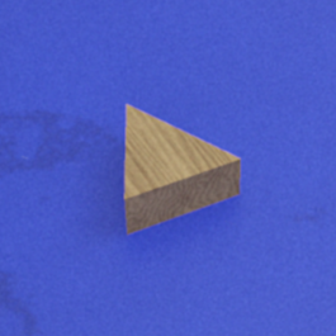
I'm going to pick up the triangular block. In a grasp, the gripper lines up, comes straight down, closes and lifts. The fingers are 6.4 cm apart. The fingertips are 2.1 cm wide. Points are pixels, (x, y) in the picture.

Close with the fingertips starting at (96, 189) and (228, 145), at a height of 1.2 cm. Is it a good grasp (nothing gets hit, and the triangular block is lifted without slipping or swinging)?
Yes.
